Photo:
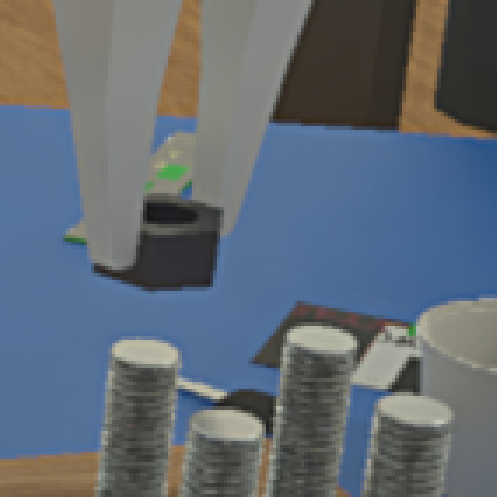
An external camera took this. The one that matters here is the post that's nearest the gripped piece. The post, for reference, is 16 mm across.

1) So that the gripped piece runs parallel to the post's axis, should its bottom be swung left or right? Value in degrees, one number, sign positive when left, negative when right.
0
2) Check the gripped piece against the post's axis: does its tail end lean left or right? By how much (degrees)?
0 deg
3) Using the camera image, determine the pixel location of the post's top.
(146, 351)
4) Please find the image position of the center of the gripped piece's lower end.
(155, 269)
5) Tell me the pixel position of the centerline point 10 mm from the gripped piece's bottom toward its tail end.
(159, 228)
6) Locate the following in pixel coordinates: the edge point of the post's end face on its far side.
(147, 339)
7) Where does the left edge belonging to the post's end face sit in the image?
(113, 347)
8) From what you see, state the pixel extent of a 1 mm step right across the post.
4.6
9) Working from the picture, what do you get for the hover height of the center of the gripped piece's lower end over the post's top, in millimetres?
21.1 mm
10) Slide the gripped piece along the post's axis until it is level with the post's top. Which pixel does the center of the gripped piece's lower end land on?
(145, 354)
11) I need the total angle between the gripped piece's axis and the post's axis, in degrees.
0 deg
